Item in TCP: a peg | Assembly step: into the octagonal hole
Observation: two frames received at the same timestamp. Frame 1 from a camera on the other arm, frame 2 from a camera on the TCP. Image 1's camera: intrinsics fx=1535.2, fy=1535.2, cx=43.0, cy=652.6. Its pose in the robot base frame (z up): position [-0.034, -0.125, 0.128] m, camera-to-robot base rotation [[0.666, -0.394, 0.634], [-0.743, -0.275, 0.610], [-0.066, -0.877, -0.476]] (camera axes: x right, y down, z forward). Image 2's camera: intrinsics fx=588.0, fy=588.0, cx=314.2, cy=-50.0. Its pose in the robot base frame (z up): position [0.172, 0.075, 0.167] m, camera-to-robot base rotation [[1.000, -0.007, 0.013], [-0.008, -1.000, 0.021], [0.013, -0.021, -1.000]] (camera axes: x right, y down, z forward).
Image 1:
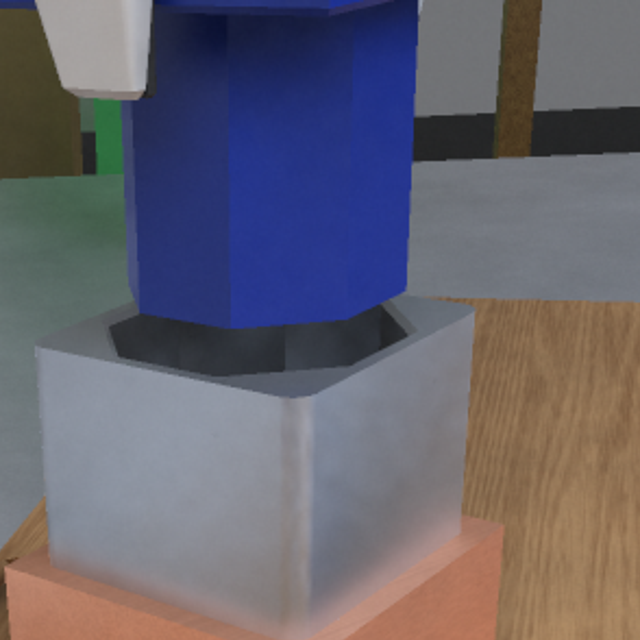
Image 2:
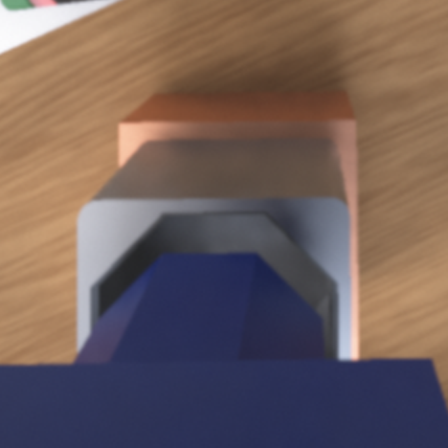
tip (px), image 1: (263, 287)
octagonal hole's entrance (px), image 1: (254, 325)
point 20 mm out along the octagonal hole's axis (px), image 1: (254, 190)
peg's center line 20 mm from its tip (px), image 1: (263, 148)
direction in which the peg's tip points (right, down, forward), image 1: [0.07, 0.88, 0.48]
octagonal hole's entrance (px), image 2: (215, 336)
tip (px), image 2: (210, 367)
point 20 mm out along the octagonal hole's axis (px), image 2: (193, 423)
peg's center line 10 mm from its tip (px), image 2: (199, 412)
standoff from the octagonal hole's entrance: 6.0 mm
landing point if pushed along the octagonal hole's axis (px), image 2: (215, 344)
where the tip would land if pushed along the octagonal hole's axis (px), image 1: (263, 326)
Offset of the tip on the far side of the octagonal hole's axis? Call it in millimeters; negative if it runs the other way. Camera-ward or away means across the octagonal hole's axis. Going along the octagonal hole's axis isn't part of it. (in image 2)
1.4
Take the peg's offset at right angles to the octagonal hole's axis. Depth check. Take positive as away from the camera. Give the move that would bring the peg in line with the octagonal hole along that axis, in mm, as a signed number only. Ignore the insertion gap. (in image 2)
-1.4
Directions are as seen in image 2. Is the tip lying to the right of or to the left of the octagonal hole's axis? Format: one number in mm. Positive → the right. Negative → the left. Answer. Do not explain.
0.5
